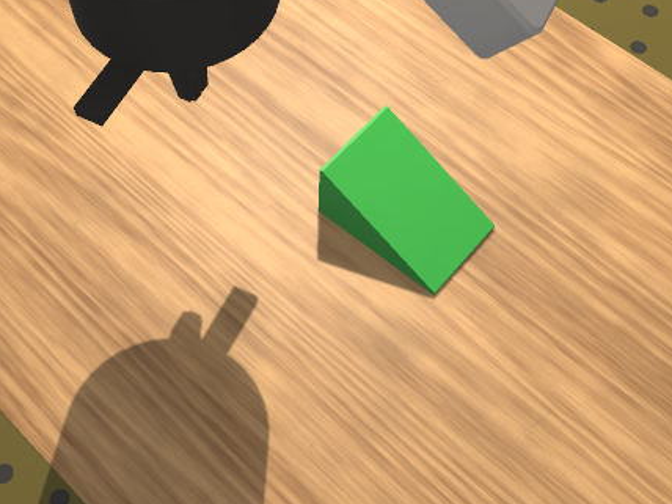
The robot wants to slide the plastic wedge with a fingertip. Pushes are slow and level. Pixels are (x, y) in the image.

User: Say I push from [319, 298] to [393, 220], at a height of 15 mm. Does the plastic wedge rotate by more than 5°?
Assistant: Yes
